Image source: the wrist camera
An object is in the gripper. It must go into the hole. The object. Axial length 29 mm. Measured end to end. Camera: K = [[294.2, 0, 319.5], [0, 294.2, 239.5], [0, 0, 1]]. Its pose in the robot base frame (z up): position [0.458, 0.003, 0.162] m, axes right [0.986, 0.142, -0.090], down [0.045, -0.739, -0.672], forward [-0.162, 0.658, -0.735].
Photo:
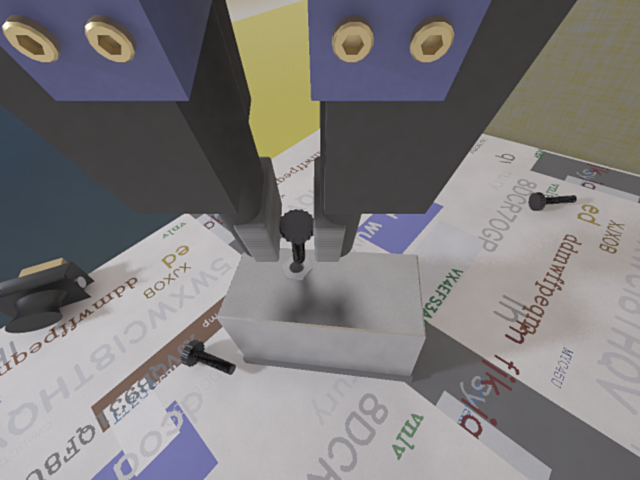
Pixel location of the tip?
(299, 258)

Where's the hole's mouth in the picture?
(296, 266)

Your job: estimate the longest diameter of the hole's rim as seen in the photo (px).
15

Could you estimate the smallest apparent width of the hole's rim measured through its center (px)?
12

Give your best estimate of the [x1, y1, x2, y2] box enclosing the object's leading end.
[293, 253, 305, 264]

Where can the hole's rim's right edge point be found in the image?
(304, 265)

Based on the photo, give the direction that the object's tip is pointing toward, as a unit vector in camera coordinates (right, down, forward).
[-0.03, 0.53, 0.85]

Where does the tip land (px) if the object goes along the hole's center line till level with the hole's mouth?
(300, 265)

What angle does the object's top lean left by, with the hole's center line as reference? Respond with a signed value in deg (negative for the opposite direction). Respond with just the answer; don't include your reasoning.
-4

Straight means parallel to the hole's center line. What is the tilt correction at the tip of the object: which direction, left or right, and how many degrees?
Right, 4°

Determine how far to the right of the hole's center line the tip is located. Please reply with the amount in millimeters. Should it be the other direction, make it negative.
2.0

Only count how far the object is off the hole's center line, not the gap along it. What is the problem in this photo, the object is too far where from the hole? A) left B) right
B

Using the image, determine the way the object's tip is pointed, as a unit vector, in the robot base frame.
[-0.15, 0.16, -0.98]

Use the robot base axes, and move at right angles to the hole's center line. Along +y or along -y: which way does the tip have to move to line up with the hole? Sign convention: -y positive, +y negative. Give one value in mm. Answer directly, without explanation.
0.8

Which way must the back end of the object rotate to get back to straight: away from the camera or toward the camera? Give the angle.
Away from the camera, 12°

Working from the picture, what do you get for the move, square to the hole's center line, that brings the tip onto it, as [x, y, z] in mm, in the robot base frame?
[-1.8, -0.8, 0.0]

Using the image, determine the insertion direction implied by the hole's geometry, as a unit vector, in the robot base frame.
[0.00, 0.00, -1.00]

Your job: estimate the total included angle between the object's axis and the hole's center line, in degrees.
13
